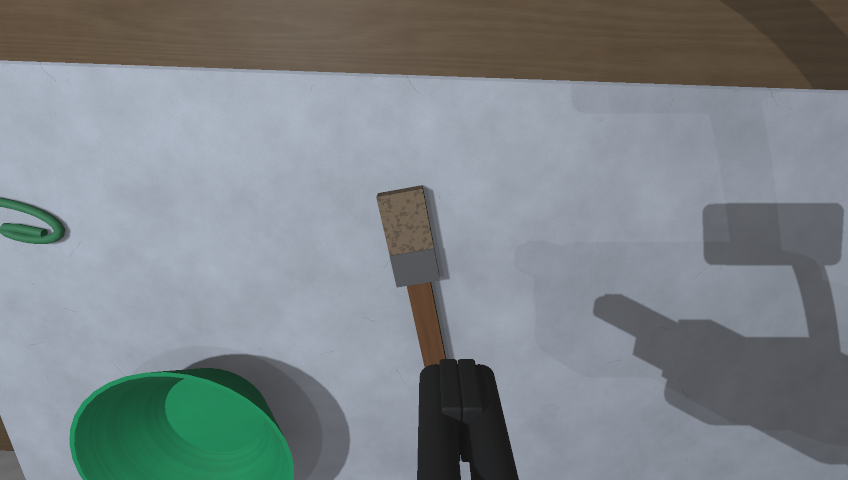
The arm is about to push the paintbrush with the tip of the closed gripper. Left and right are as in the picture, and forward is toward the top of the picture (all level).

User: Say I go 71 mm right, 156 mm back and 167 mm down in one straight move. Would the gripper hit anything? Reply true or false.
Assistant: false
